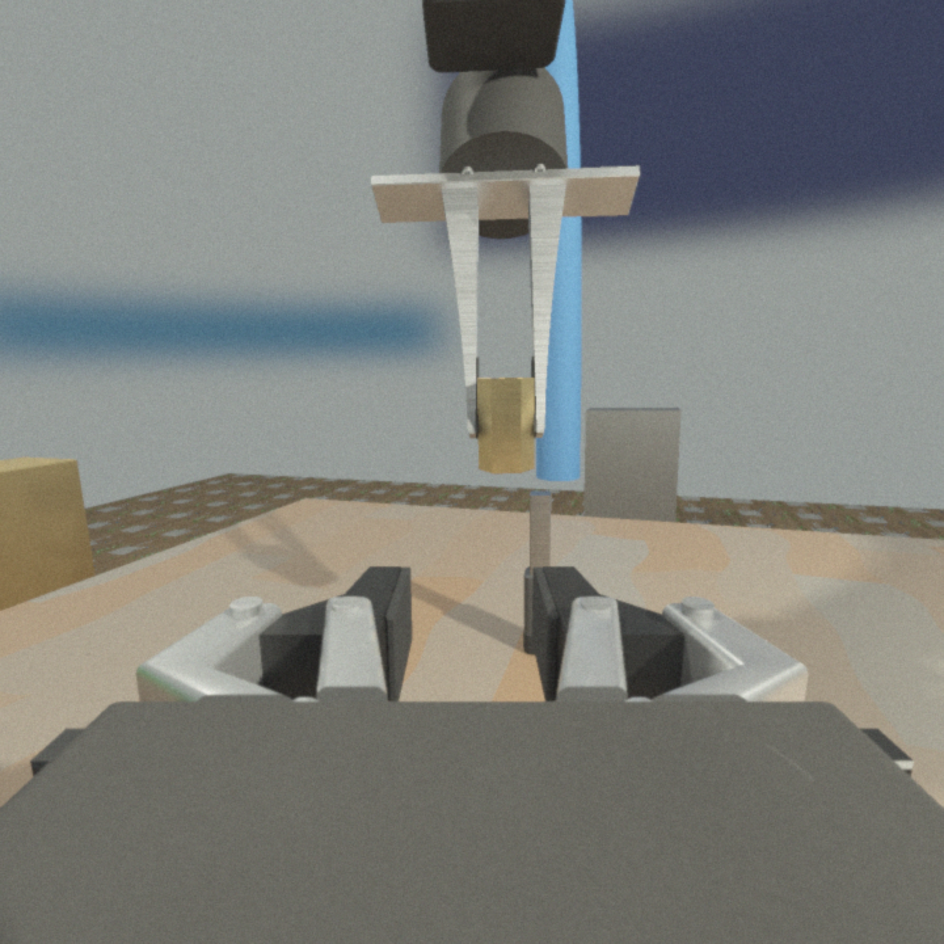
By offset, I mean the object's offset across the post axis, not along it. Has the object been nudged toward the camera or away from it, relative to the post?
Toward it

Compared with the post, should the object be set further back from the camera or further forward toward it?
Further back

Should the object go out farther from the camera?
Yes

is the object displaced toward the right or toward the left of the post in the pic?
toward the left

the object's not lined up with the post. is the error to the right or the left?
to the left

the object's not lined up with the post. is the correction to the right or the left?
to the right
